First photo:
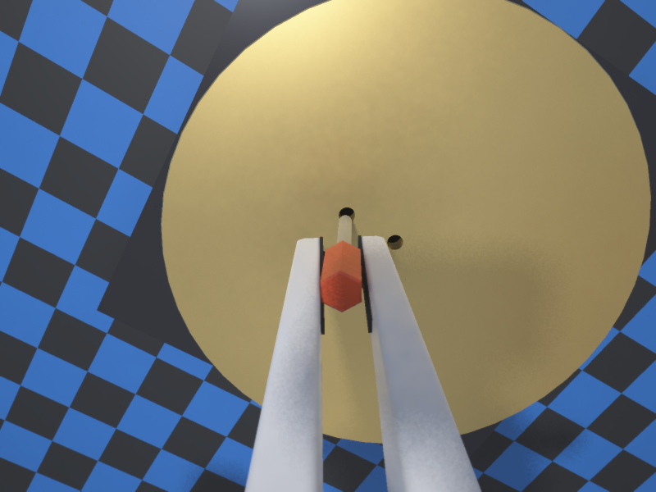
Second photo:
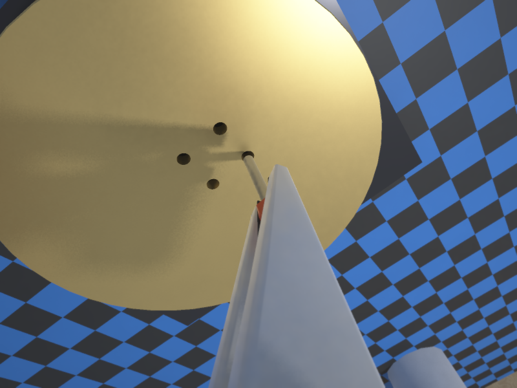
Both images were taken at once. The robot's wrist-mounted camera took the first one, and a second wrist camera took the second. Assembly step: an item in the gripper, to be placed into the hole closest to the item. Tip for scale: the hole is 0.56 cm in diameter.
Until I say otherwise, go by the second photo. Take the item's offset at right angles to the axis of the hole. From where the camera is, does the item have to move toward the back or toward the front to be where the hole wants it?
back
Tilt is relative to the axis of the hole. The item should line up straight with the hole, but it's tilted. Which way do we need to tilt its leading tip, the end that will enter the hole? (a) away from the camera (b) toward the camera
b
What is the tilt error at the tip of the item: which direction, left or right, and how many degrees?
Left, 2°
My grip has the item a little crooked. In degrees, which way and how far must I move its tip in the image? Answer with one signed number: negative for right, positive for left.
-2°
